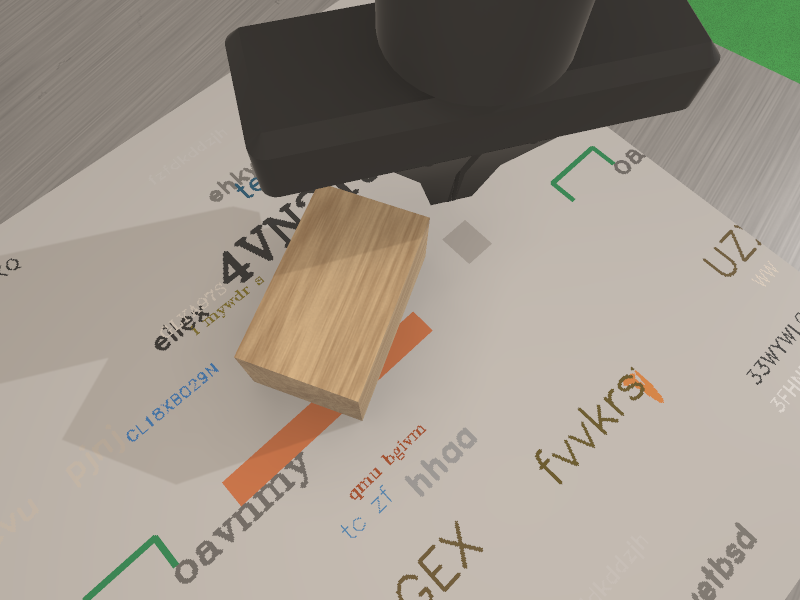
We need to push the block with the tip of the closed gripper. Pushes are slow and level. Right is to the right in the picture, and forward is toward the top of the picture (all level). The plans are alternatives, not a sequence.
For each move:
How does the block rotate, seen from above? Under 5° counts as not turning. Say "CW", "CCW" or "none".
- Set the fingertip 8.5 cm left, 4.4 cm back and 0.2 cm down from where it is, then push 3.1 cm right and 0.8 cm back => CCW
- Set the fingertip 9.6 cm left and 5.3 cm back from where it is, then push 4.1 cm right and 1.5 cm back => CCW
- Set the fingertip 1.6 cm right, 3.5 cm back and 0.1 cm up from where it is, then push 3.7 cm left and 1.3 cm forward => CCW
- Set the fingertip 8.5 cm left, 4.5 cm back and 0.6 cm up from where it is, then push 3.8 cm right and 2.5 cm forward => CW
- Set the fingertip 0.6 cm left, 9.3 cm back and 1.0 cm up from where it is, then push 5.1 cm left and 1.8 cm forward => CW
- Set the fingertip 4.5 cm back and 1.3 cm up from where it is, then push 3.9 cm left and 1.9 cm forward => CCW
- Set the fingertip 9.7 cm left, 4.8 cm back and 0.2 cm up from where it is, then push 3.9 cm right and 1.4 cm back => CCW
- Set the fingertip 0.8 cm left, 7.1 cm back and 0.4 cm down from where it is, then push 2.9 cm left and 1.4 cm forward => CW
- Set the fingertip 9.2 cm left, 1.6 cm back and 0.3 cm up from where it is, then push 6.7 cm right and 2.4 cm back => CW
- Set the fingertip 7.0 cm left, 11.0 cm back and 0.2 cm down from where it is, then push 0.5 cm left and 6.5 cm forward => CW
